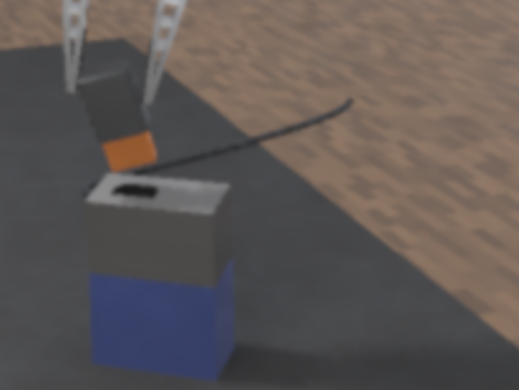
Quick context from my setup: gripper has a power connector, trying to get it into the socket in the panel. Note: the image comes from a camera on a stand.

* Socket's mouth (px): [136, 190]
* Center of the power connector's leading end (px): [134, 159]
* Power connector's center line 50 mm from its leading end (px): [103, 72]
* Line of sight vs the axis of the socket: 65°
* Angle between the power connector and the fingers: 29°
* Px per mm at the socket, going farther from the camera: 0.9
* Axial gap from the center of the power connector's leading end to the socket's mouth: 16.2 mm
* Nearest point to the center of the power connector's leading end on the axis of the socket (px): [134, 159]
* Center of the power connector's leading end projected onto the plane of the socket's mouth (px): [136, 190]
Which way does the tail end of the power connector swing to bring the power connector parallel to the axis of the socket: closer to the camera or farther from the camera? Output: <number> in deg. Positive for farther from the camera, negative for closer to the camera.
7
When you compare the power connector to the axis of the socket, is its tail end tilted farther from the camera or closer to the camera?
Closer
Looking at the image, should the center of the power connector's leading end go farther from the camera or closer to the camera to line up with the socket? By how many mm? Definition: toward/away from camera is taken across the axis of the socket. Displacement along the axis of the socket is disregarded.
Can't tell exactly from this view: somewhere between 4.0 mm closer and 8.0 mm farther. I'd look again from closer, or from another side.
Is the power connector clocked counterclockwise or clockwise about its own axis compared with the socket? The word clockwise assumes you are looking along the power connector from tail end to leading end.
Counterclockwise
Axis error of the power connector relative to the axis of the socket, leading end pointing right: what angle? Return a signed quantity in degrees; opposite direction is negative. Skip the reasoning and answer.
15
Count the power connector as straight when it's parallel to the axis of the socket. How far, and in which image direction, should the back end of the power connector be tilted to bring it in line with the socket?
15° to the right
